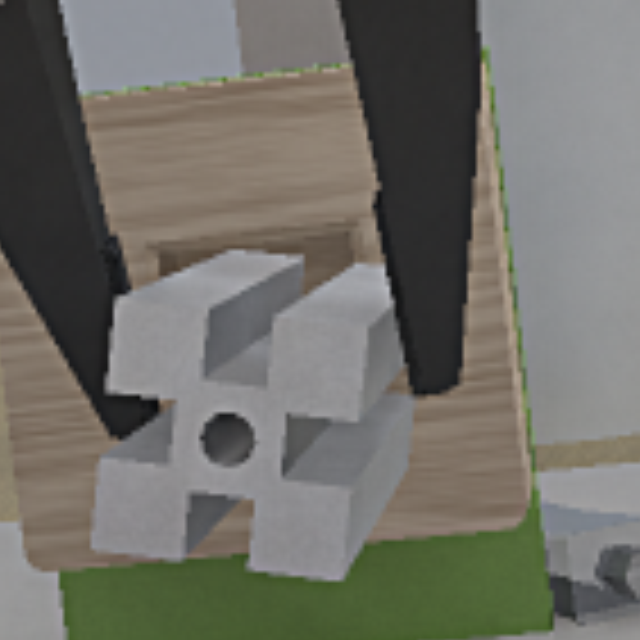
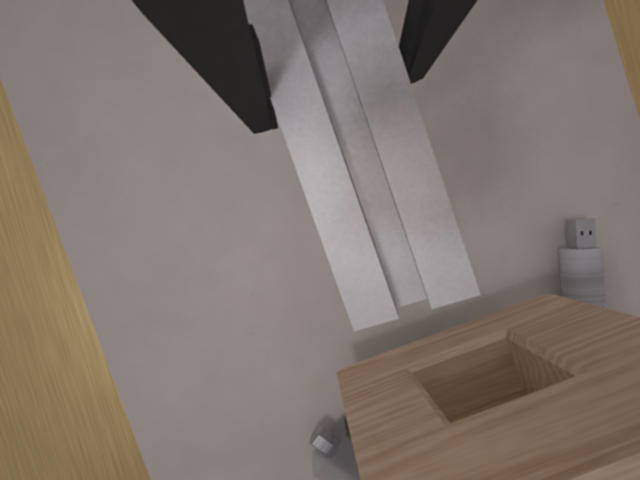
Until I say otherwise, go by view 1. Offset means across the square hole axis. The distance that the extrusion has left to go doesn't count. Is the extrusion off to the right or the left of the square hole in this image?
The right

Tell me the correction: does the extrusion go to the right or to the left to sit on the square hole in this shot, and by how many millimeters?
To the left, 11.8 millimeters

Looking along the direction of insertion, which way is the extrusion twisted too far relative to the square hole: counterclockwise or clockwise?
clockwise

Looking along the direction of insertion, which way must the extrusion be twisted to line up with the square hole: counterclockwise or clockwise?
counterclockwise

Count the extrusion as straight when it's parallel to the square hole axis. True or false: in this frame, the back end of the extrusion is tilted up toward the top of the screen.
True

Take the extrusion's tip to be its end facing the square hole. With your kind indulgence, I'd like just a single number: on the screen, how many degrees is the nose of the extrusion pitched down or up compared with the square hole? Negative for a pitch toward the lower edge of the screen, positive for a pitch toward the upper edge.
-1.6°

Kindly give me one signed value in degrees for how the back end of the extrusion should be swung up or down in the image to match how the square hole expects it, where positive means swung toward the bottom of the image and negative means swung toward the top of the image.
+1.6°

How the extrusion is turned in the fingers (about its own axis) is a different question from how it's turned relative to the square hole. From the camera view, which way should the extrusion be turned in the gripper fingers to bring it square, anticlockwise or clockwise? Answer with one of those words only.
anticlockwise

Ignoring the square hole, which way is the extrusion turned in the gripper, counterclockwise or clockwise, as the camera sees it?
It's turned clockwise in the gripper.

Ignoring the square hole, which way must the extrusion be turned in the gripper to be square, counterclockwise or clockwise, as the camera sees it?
It must be turned counterclockwise in the gripper.
